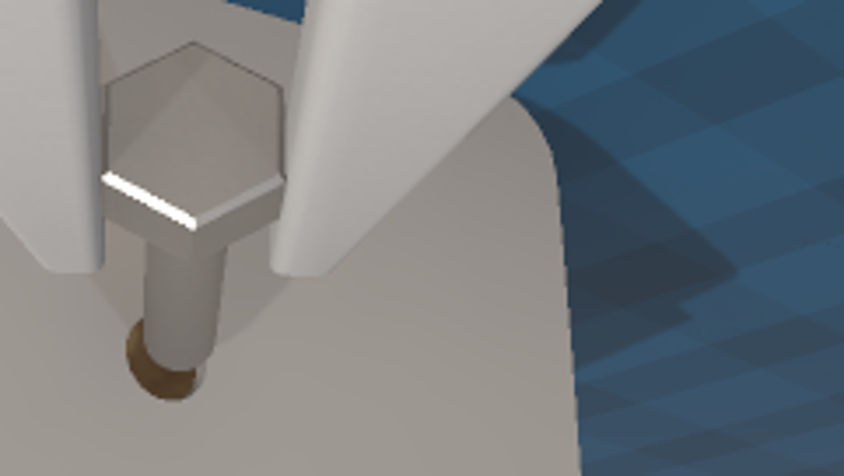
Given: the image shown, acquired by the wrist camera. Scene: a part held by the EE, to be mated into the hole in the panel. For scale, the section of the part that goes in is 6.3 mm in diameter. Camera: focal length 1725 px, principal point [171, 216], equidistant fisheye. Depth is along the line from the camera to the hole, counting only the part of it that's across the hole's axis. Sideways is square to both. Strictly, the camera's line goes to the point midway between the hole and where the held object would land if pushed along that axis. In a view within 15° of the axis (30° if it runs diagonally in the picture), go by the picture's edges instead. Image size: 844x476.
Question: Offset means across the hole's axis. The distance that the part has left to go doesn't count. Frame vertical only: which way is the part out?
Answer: Toward the top
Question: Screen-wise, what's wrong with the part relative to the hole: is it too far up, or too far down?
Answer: It's too far up on the screen.
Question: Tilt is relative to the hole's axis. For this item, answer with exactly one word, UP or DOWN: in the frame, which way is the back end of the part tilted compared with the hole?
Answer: UP
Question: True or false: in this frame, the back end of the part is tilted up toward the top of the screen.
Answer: True
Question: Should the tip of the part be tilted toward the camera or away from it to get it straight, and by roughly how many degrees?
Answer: Toward the camera, 23°
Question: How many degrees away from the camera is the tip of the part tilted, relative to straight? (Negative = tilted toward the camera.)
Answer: 23°
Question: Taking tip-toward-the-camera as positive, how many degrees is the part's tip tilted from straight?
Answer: -23 degrees
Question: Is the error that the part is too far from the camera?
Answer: Yes
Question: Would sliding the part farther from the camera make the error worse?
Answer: Yes
